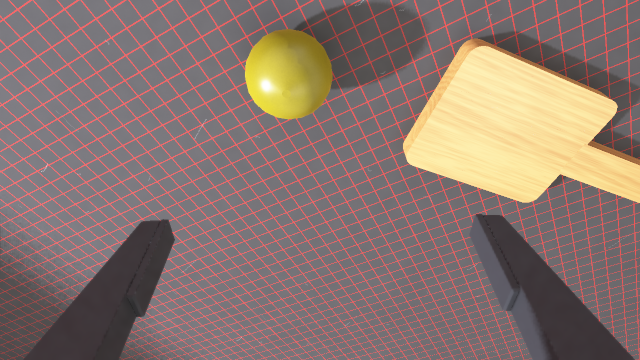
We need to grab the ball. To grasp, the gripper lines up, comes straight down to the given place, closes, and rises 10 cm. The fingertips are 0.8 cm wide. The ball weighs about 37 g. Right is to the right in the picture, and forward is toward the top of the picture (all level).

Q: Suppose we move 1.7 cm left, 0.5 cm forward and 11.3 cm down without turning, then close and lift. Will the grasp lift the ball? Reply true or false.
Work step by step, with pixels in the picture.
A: Open fingertips: [201, 69] and [371, 66]
Their height above the table: 4.1 cm
Way in: clear.
The fingers overlap it by 0.7 cm from their tips.
They meet a corner or a slope.
That's too steep for friction to hold.
Answer: false
